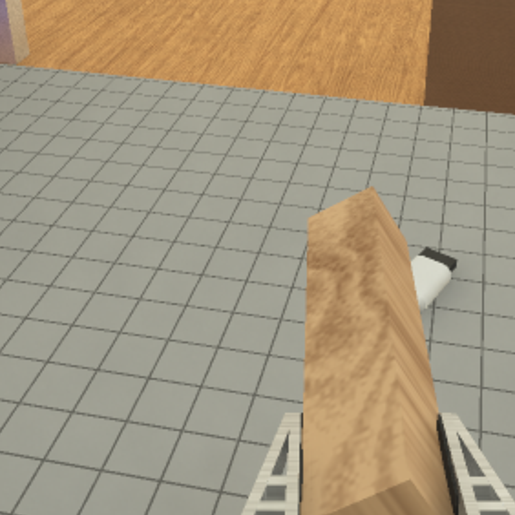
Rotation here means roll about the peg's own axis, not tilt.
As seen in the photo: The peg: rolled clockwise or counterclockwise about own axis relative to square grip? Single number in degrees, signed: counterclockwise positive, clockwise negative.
31
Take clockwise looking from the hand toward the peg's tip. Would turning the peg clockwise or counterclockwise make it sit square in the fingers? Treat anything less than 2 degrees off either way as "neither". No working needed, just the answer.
Clockwise
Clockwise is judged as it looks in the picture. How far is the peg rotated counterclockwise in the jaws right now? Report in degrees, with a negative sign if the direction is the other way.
31
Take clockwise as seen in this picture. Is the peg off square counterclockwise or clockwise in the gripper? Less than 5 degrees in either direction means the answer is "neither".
Counterclockwise
